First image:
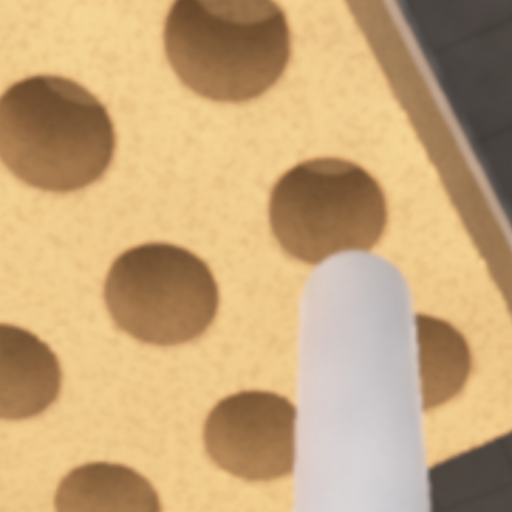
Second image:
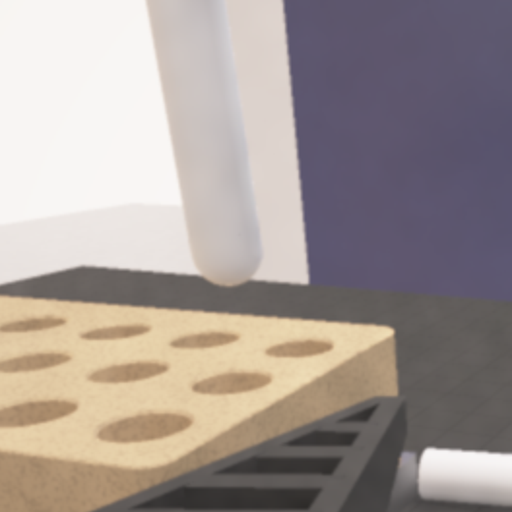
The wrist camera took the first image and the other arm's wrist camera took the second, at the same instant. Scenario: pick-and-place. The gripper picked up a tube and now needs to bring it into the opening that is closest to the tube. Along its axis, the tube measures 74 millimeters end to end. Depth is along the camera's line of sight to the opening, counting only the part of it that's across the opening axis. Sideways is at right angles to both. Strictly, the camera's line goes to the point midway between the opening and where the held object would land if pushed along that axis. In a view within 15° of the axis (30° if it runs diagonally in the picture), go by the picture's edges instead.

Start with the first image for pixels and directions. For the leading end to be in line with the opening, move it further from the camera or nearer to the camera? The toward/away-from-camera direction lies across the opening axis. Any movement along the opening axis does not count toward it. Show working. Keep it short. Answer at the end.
The first image: leading end at (356, 280), opening at (327, 215)
The second image: leading end at (232, 283), opening at (231, 381)
Let g be the gap along the axis, d the offset away from the first image's camera, and s the offset to the right in the first image
s ≈ 3.7 mm
In the first image it looks 7.7 mm out along the axis: 0.41 g + 0.91 d - 0.02 s = 7.7
In the second image it looks 19.4 mm out along the axis: 0.95 g - 0.12 d - 0.28 s = 19.4
Solving: g = 21.4 mm, d = -1.1 mm
Answer: Further
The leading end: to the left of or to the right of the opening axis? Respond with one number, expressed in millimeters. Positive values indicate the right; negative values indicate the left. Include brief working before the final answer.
Leading end at (356, 280), opening at (327, 215)
Gap along the axis ≈ 21.3 mm
Pushed straight in, it lands at (355, 209)
Its miss has a component of 28.0 px to the right
Scale that way ≈ 7.49 px/mm
Offset = 28.0 / 7.49 = 3.7 mm
Answer: 3.7
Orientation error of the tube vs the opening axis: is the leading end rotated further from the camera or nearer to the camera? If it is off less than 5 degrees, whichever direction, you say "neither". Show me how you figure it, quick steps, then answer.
If it were straight, the tube would be seen about 26° from end-on
It's seen about 29° from end-on
Its back end leans 29 - 26 = 3° further from the camera, so its leading end points nearer to the camera
Answer: neither
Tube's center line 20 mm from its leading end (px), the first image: (358, 367)
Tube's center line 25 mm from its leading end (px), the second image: (211, 156)
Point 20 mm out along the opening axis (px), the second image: (220, 288)
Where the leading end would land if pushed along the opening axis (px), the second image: (244, 384)
